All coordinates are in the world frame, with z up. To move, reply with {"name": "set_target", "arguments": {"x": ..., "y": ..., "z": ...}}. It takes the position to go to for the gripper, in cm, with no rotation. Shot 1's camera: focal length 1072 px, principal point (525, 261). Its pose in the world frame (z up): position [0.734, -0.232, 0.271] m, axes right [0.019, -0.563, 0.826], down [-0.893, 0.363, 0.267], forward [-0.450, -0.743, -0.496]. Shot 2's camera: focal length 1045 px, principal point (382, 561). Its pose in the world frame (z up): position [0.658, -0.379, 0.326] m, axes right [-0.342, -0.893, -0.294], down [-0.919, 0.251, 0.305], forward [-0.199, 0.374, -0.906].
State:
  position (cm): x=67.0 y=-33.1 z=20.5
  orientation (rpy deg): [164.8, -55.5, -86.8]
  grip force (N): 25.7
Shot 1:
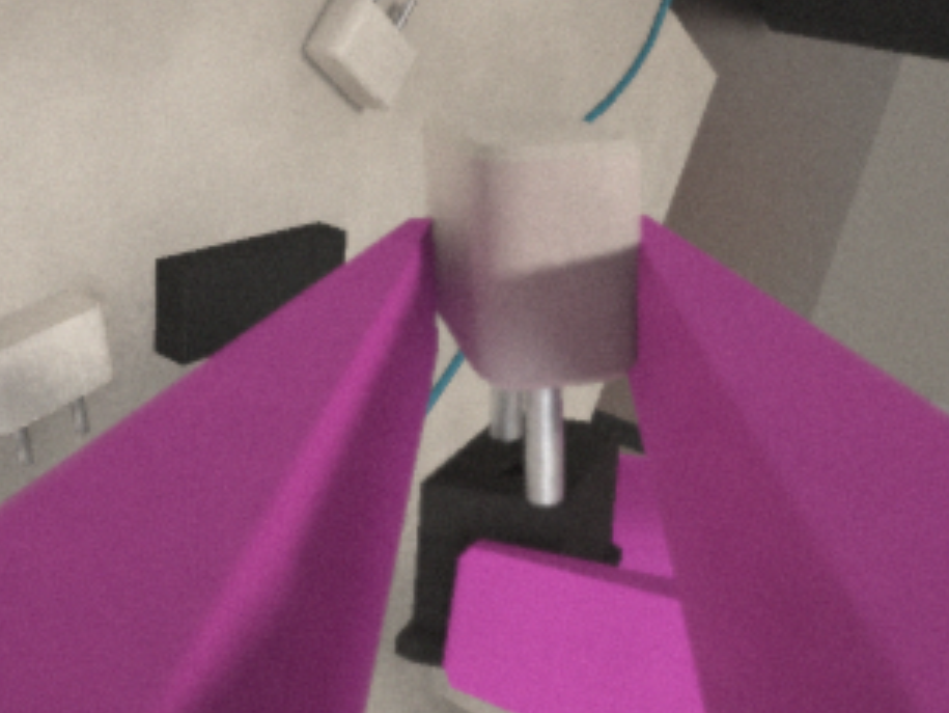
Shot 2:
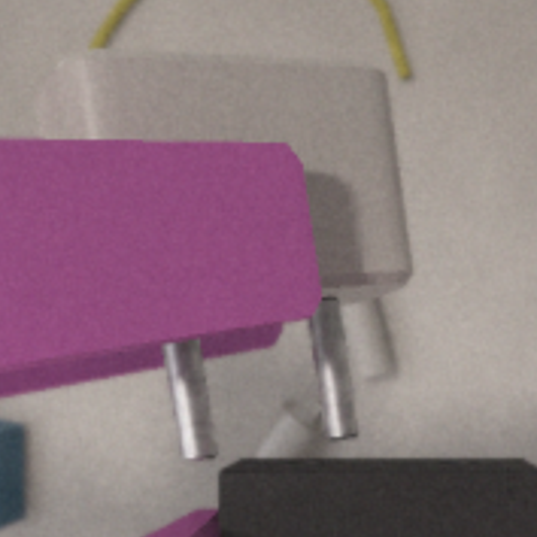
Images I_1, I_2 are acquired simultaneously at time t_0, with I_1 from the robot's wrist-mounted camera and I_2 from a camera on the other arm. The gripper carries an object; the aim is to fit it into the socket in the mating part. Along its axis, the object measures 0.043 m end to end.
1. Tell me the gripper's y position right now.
-33.1 cm
